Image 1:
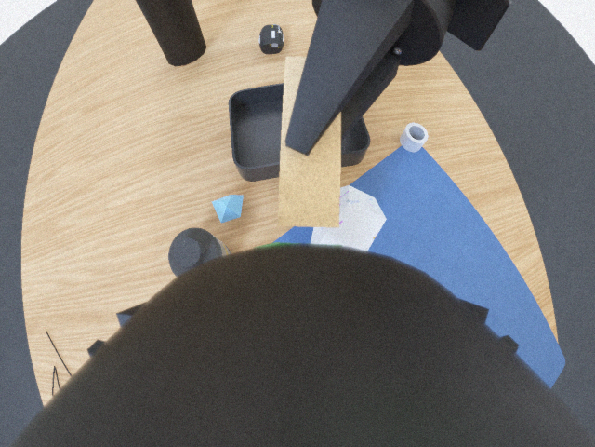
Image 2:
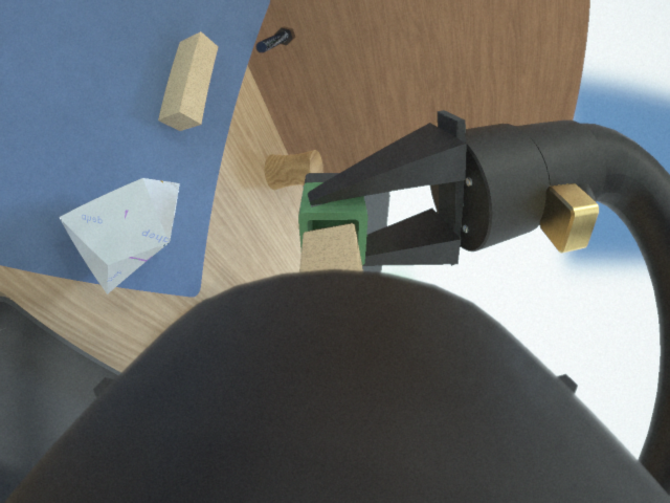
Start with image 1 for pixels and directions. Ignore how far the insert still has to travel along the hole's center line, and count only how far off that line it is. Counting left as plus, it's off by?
-2.2 mm

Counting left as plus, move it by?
2.2 mm
